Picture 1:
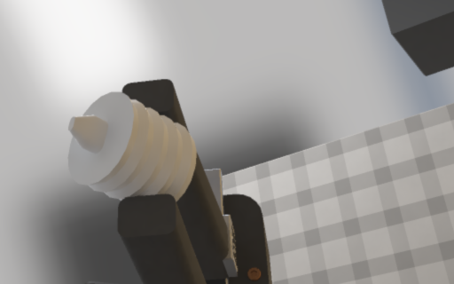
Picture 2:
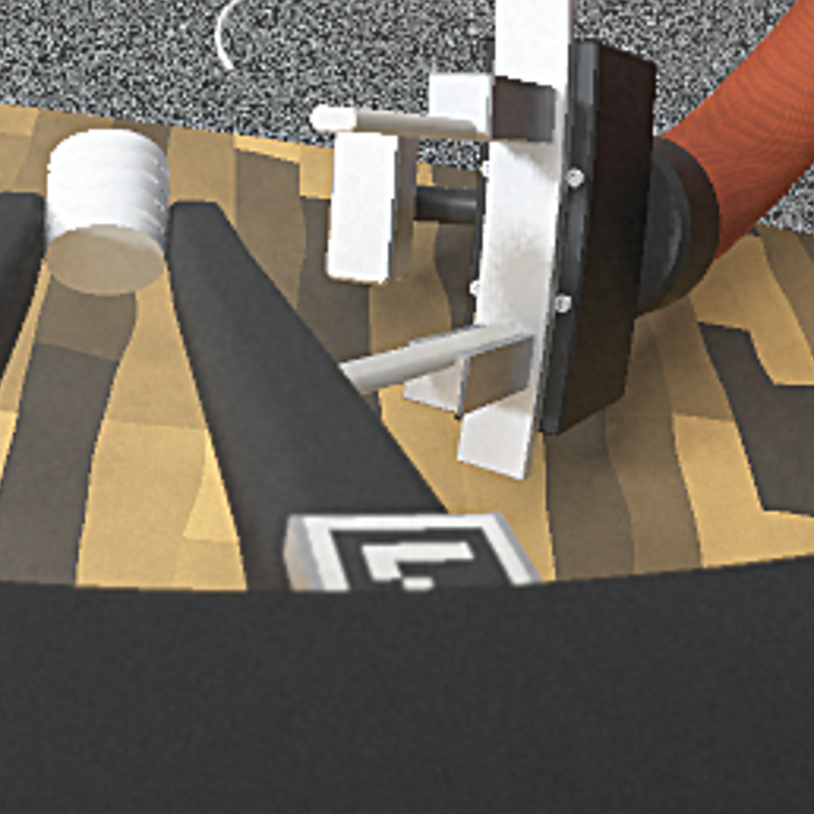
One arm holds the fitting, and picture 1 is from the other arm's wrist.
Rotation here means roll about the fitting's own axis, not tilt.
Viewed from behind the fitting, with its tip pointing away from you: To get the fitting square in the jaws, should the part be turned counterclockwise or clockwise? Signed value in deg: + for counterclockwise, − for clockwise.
-16.9
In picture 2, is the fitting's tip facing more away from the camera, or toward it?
Away
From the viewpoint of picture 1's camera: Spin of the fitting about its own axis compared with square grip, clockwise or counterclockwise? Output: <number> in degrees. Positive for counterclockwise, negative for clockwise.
-16.9
